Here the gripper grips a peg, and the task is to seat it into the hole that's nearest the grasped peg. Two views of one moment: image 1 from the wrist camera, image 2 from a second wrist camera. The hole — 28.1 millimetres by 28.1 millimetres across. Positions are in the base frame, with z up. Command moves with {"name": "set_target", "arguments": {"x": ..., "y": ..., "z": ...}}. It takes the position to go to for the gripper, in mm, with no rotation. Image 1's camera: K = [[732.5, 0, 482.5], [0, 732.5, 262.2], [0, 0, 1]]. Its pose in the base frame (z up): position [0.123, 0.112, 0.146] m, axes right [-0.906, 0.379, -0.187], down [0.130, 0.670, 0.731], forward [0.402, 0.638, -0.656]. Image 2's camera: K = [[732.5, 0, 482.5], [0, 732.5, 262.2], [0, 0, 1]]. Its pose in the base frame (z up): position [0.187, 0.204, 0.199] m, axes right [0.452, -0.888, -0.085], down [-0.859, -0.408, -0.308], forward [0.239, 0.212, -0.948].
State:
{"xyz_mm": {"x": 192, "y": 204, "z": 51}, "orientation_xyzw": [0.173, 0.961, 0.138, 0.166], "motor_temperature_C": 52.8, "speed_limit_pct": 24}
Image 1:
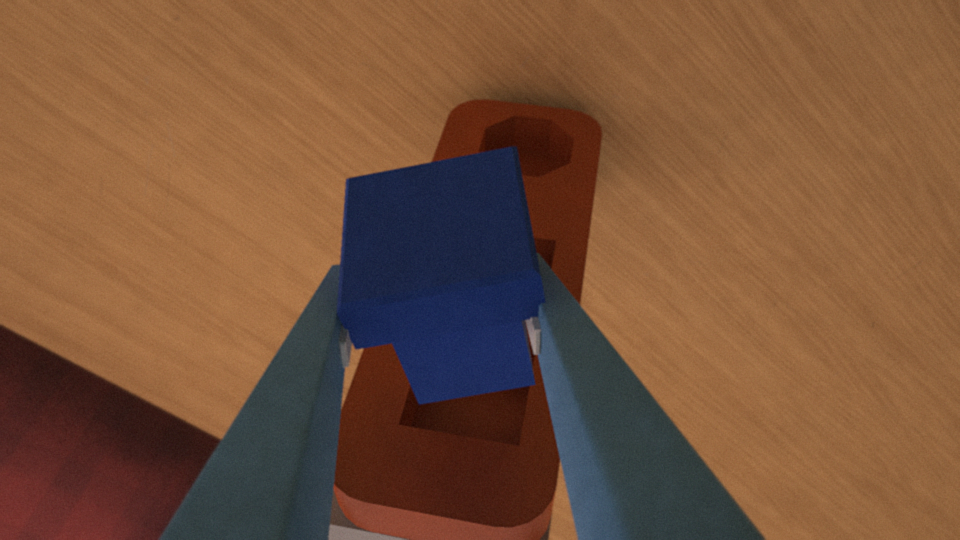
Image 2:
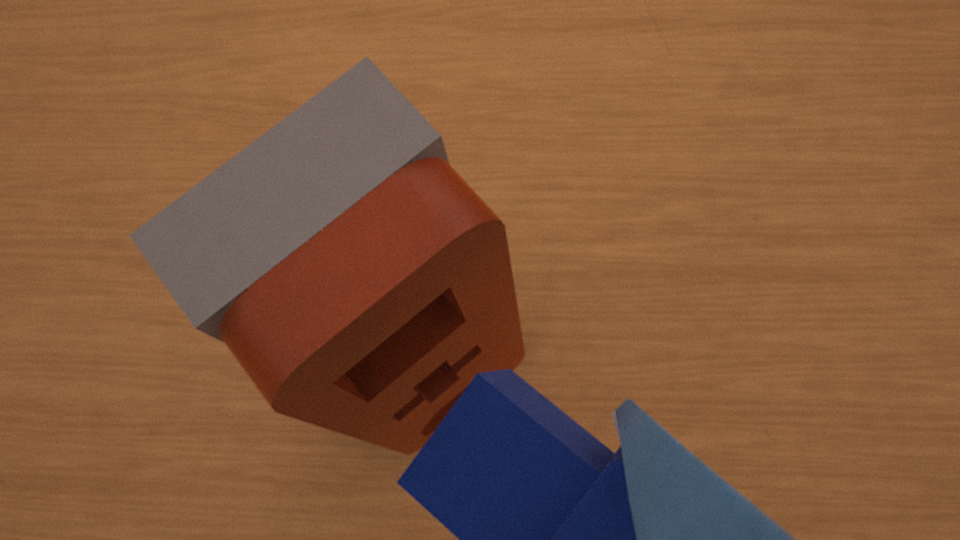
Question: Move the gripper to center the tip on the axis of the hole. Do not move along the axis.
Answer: {"name": "set_target", "arguments": {"x": 193, "y": 204, "z": 49}}

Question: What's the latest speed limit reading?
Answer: 24%
